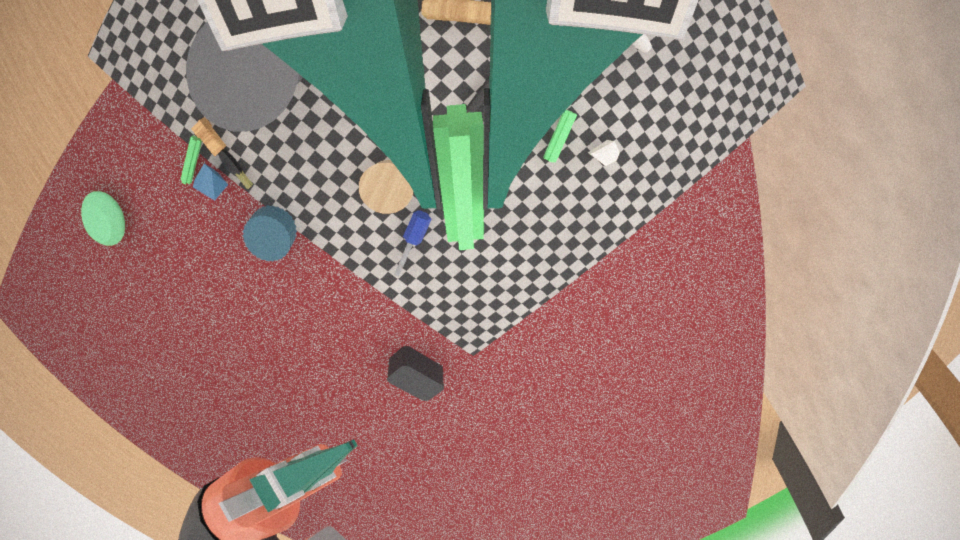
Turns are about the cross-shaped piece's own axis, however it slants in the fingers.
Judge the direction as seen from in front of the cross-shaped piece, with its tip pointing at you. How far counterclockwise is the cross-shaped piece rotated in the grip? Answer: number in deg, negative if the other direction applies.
-6

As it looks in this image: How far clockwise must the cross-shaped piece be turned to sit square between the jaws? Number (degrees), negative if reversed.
6

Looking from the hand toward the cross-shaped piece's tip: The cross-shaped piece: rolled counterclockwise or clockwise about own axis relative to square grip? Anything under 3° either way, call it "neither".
counterclockwise

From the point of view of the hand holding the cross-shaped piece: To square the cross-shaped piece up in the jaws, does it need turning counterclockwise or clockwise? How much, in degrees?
6° clockwise
